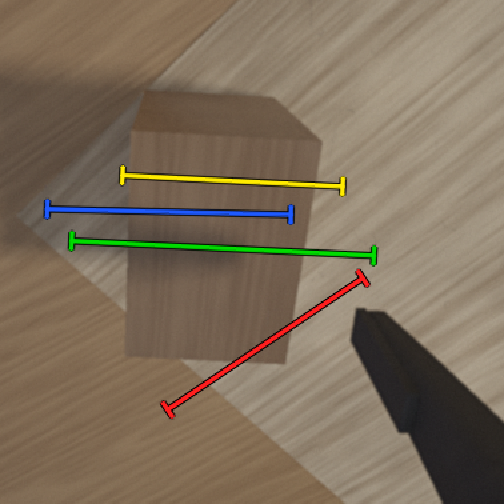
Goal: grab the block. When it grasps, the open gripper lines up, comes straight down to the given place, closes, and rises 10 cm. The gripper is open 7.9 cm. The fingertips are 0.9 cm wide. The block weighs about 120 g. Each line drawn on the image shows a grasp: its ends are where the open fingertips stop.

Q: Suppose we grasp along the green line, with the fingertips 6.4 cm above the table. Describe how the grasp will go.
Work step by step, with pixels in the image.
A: Open fingertips: (71, 240) and (373, 255)
Way in: clear.
Between the pads: nothing. They close 0.2 cm short of it.
Answer: The fingers miss it, and close on air.
